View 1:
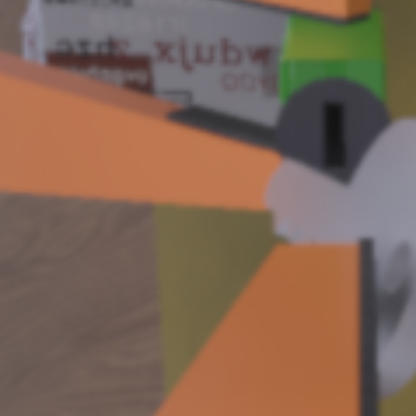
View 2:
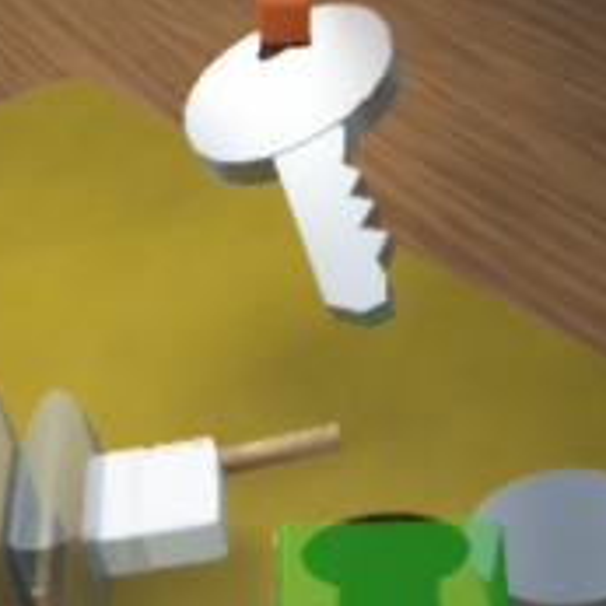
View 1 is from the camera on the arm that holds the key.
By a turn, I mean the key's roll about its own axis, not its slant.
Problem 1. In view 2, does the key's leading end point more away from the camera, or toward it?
toward
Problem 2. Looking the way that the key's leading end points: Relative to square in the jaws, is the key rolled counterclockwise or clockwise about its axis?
clockwise
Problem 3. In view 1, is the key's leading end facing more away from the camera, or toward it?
away
